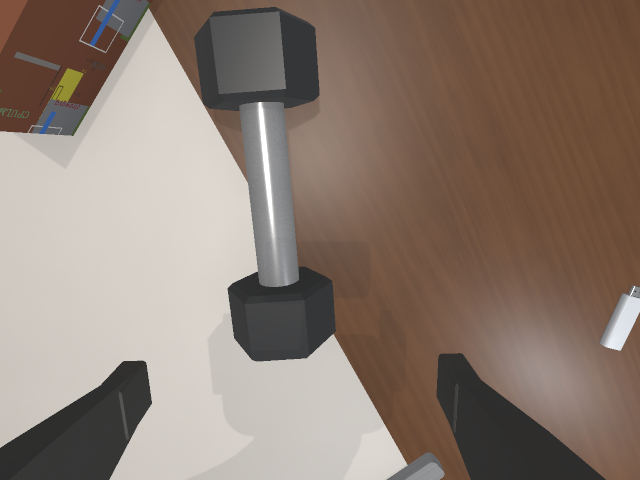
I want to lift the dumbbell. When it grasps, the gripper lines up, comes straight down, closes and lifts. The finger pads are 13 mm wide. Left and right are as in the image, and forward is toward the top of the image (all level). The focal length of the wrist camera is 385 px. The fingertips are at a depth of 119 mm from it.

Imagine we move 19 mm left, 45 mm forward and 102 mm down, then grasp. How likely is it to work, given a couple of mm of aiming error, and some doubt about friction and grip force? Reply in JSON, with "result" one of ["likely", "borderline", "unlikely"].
{"result": "unlikely"}

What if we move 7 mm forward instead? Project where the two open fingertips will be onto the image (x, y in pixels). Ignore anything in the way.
[147, 361] and [438, 355]
